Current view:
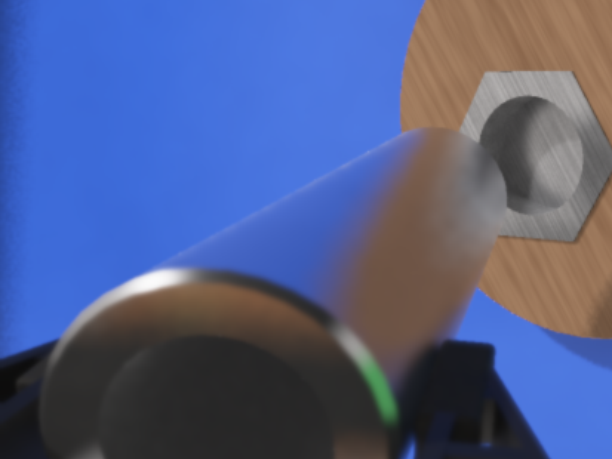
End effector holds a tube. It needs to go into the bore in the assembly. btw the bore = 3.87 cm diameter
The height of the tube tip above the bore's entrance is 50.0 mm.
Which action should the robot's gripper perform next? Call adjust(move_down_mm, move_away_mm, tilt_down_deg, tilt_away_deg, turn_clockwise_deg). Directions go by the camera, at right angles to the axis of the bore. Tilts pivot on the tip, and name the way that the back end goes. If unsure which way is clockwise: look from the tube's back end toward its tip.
adjust(-6.5, -2.2, -8, 25, 0)
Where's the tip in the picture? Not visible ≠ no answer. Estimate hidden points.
(435, 198)
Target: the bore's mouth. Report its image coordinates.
(529, 156)
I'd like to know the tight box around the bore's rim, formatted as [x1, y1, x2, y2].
[478, 96, 582, 215]
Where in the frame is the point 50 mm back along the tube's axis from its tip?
(392, 246)
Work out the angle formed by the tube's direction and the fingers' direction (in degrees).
7.3°
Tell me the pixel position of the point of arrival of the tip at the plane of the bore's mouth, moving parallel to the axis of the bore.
(527, 177)
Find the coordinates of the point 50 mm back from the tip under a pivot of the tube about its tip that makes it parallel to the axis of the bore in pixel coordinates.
(294, 231)
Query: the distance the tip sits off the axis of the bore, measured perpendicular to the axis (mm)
7 mm
